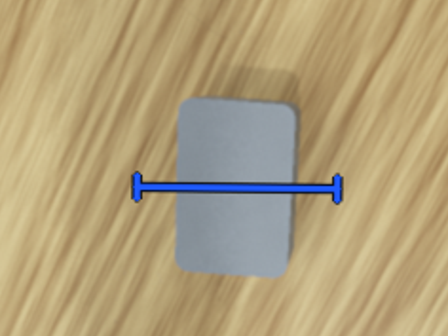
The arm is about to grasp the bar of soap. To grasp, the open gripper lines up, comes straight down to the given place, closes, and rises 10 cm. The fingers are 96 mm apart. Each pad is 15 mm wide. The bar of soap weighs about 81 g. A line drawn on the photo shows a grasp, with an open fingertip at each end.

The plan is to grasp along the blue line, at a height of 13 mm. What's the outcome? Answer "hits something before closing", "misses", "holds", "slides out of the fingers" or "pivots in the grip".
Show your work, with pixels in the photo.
Open fingertips: (137, 186) and (337, 188)
Way in: clear.
The fingers overlap it by 11 mm from their tips.
Width at the pads: 52 mm
Once gripped, the pads press on it head-on.
Weight: about 81 g
Center of mass: (239, 184), 1 mm horizontally from the middle of where it's gripped
The pads can hold that.
Answer: holds
